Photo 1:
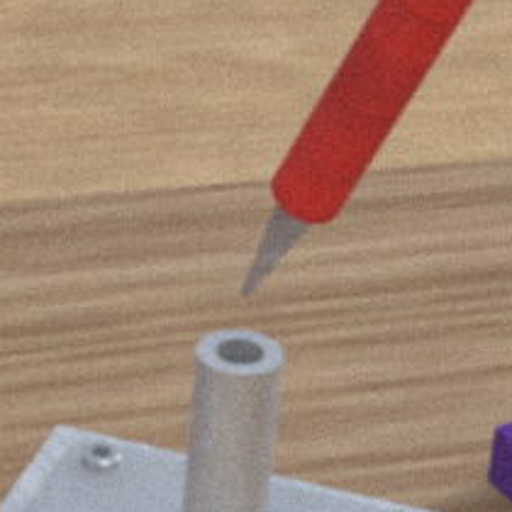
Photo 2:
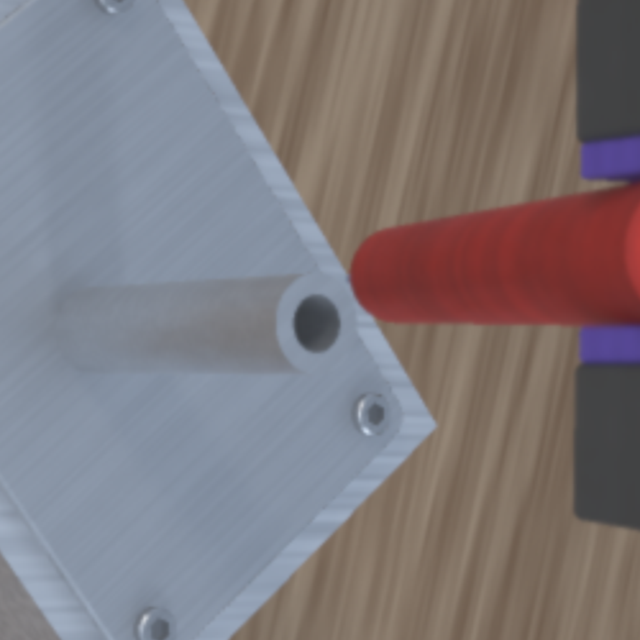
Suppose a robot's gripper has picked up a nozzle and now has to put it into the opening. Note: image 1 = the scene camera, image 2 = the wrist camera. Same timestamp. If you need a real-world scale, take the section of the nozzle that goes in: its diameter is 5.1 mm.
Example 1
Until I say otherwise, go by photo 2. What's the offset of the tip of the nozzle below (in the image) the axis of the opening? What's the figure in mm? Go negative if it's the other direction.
-4.4

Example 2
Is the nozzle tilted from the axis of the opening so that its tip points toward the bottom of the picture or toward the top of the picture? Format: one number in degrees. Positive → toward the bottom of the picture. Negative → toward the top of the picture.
0

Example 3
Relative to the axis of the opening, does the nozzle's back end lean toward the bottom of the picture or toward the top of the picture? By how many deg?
0 deg

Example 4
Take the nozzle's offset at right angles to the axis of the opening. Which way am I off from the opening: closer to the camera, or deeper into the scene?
Closer to the camera.

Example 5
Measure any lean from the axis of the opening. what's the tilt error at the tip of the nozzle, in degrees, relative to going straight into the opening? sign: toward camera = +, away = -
-27°

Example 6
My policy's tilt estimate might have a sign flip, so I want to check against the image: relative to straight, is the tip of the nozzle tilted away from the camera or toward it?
The tip is tilted away from the camera.

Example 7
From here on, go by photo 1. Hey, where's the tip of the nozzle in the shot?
(245, 293)

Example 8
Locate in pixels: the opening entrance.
(239, 351)

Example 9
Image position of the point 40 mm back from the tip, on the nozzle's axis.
(377, 79)

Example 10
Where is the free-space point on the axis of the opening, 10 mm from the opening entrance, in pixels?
(246, 280)

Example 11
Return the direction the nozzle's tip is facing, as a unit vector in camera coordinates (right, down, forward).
[-0.39, 0.61, 0.69]

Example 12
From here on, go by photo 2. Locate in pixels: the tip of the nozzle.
(351, 278)

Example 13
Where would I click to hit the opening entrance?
(316, 323)

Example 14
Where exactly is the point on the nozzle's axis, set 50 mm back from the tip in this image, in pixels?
(494, 267)

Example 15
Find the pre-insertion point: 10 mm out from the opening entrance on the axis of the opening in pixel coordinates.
(379, 321)

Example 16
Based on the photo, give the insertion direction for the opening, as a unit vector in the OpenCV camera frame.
[-0.49, 0.00, 0.87]

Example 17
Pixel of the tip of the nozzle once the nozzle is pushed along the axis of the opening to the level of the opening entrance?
(276, 283)

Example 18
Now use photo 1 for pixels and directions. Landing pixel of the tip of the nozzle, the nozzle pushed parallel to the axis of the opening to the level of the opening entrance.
(236, 380)
